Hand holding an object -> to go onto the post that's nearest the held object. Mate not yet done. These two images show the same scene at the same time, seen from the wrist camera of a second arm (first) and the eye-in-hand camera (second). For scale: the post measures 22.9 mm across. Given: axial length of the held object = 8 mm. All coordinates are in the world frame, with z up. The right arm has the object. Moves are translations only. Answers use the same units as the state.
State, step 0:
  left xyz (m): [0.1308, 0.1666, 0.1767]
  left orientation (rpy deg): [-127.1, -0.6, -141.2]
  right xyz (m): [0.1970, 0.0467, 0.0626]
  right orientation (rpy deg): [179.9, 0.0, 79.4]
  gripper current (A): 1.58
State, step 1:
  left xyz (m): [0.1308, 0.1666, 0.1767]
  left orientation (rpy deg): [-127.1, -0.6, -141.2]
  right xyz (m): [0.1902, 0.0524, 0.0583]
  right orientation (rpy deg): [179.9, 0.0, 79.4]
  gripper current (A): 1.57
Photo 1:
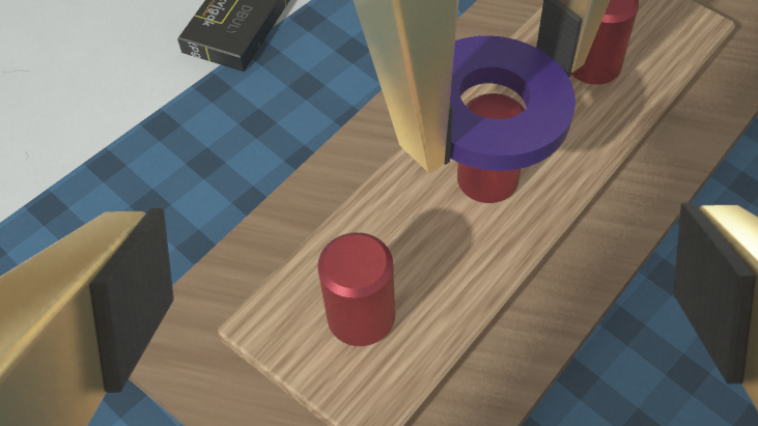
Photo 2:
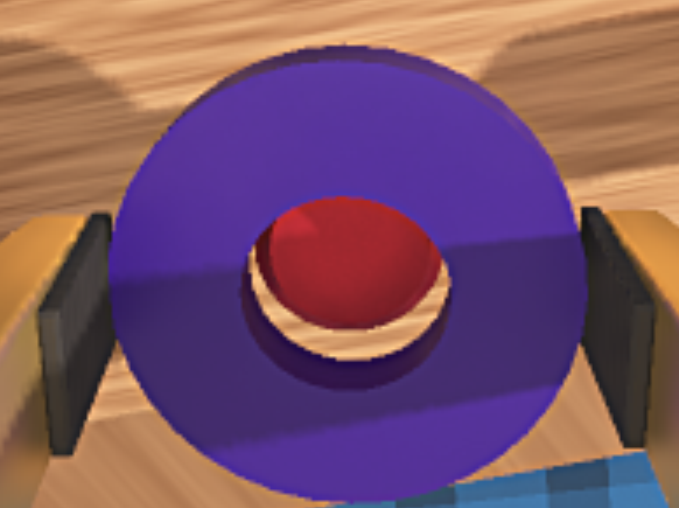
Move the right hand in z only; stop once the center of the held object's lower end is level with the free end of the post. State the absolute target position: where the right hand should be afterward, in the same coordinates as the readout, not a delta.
[0.1902, 0.0524, 0.0562]
